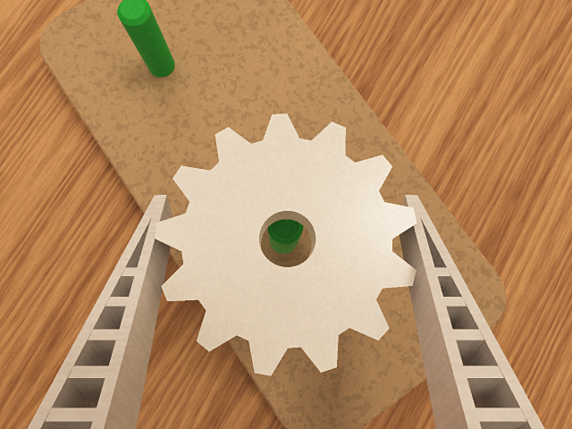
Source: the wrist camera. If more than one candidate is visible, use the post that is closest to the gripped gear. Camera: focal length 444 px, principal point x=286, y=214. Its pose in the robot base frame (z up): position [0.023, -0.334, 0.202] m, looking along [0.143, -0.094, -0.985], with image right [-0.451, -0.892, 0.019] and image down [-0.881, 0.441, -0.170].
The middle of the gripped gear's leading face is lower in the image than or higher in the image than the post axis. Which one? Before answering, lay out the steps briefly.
Lower end at x=286, y=244, post at x=285, y=225
Gap along the axis ≈ 7.6 mm
Pushed straight on, it lands at x=285, y=247
Its miss has a component of 21.8 px toward the bottom of the picture
Scale that way ≈ 3.93 px/mm
Offset = 21.8 / 3.93 = 5.5 mm
So: Lower
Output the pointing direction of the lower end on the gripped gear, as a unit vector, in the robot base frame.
[0.00, 0.00, -1.00]
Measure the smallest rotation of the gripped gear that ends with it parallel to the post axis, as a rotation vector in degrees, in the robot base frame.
[0, 0, 0]
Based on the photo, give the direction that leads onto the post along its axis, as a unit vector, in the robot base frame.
[0.00, 0.00, -1.00]
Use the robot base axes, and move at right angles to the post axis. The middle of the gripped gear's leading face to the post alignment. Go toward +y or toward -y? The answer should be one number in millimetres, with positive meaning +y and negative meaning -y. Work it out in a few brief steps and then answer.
Move to the right ≈ -0.1 mm, along [-0.45, -0.89, 0.00]
Move toward the bottom of the picture ≈ -5.6 mm, along [-0.89, 0.45, 0.00]
y: -0.1 × -0.89 + -5.6 × 0.45 = -2.4 mm
So: -2.4
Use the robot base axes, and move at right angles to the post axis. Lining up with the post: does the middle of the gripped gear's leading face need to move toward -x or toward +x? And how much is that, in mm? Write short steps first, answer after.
Move to the right ≈ -0.1 mm, along [-0.45, -0.89, 0.00]
Move toward the bottom of the picture ≈ -5.6 mm, along [-0.89, 0.45, 0.00]
x: -0.1 × -0.45 + -5.6 × -0.89 = 5.0 mm
So: 5.0 mm +x
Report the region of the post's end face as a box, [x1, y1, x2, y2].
[272, 212, 298, 238]
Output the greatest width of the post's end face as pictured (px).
27
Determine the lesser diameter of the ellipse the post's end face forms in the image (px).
26
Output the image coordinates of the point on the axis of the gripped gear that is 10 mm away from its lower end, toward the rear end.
x=287, y=239
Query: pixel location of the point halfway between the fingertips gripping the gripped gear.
x=285, y=209
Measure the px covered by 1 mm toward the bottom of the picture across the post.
3.9
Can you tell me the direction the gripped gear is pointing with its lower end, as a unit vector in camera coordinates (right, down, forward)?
[-0.02, 0.17, 0.99]
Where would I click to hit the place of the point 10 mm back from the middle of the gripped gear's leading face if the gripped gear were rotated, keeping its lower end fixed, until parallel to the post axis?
x=287, y=239
